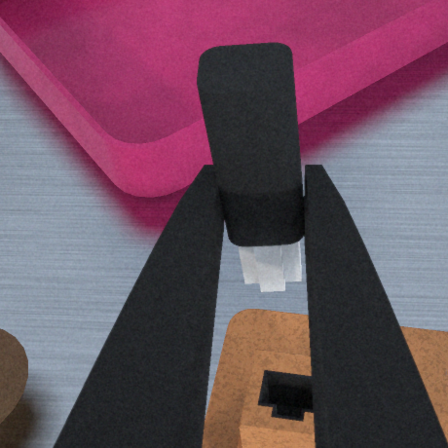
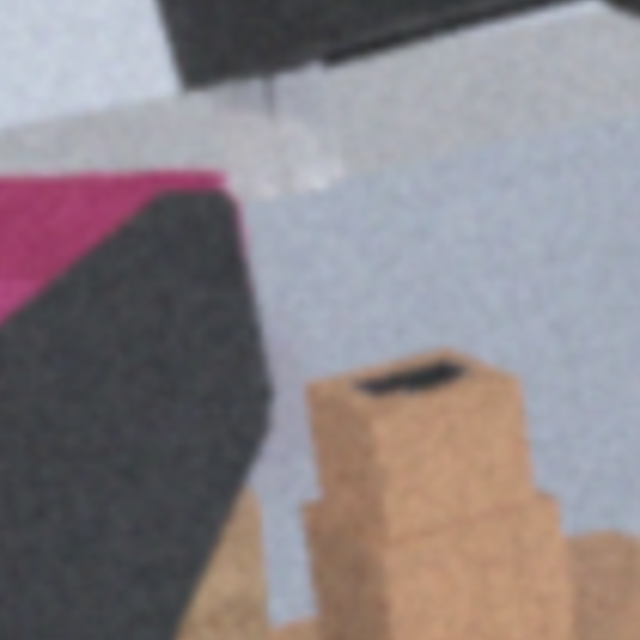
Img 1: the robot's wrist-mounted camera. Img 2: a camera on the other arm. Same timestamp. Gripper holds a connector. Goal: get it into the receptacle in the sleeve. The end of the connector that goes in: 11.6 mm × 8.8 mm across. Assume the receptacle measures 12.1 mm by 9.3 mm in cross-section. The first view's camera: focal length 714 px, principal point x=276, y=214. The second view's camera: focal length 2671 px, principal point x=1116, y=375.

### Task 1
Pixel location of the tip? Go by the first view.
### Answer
x=273, y=270

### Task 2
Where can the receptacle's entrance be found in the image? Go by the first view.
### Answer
x=291, y=391

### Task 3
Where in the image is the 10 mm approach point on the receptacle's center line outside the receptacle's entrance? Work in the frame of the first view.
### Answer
x=290, y=368

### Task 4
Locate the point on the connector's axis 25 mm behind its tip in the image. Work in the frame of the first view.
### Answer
x=261, y=187

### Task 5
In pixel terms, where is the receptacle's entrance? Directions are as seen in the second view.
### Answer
x=411, y=378

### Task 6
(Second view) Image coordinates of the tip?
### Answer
x=288, y=187

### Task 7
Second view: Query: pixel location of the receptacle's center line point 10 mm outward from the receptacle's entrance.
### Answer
x=400, y=300

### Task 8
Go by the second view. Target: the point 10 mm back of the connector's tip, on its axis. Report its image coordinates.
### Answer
x=272, y=107

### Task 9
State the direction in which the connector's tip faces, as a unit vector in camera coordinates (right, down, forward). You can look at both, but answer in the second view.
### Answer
[0.09, 0.94, 0.33]

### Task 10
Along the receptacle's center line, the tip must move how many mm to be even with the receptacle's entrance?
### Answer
23 mm

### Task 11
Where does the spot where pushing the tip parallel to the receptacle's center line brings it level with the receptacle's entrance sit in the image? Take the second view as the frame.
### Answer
x=314, y=364

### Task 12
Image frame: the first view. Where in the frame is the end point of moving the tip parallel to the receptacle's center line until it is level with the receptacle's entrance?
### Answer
x=277, y=329

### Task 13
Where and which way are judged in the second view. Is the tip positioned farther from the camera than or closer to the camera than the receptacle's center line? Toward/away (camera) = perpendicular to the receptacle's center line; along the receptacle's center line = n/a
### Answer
Farther

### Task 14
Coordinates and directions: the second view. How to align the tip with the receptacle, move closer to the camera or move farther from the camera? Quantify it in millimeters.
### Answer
12 mm closer

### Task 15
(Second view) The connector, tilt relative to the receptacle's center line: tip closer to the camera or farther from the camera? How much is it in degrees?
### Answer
0.9 degrees farther

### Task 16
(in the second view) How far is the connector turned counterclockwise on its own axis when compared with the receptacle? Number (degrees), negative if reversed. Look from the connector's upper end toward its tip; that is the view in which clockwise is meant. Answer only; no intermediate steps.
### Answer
+9.4

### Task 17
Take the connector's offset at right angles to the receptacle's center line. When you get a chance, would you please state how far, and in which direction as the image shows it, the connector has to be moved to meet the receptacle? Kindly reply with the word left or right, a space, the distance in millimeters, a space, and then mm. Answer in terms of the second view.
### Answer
right 11 mm

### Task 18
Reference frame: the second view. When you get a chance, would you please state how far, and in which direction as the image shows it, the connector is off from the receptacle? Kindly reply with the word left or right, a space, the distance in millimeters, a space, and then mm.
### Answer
left 11 mm

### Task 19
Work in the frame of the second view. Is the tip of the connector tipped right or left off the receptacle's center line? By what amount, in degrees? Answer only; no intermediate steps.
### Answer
2.6 degrees right

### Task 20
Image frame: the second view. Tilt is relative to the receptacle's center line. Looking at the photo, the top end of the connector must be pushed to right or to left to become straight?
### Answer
right

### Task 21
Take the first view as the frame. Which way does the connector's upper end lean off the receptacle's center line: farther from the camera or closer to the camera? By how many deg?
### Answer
0.8 degrees farther

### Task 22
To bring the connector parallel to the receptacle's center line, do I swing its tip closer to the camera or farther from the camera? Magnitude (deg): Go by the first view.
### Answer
0.8 degrees farther
